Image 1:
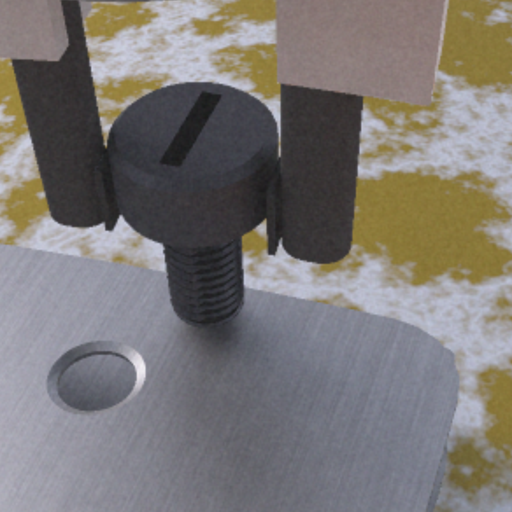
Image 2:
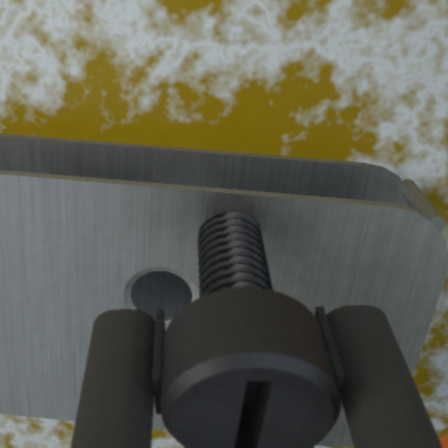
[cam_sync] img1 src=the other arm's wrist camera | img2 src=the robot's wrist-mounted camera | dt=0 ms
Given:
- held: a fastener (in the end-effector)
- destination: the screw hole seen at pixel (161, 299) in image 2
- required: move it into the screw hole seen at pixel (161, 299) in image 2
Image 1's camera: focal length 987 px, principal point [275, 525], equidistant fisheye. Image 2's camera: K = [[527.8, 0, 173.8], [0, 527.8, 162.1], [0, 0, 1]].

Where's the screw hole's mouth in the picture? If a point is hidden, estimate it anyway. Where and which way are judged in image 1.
[95, 376]

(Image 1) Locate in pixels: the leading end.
[208, 301]

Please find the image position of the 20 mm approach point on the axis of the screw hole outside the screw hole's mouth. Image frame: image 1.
[78, 307]

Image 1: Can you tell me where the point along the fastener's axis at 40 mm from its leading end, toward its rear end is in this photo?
[195, 165]

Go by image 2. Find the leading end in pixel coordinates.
[229, 234]

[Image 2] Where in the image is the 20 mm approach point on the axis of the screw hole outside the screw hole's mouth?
[153, 353]

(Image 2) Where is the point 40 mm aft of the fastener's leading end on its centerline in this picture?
[245, 373]

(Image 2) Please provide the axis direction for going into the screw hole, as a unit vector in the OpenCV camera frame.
[0.07, -0.41, 0.91]

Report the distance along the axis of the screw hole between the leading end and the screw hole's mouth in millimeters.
3 mm

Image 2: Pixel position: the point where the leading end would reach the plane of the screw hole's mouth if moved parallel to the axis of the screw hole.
[228, 227]

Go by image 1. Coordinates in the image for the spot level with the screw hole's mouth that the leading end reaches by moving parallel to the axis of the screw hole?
[209, 311]

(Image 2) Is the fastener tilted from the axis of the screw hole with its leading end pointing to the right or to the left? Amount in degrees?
left, 3°

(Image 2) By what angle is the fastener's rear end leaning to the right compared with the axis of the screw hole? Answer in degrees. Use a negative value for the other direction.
3

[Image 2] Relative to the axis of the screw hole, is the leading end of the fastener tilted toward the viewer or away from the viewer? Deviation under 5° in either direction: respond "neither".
toward

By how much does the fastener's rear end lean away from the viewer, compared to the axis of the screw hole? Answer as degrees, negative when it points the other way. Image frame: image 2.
7

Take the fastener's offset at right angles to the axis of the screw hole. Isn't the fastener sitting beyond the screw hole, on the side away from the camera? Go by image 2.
No

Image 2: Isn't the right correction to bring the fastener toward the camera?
No
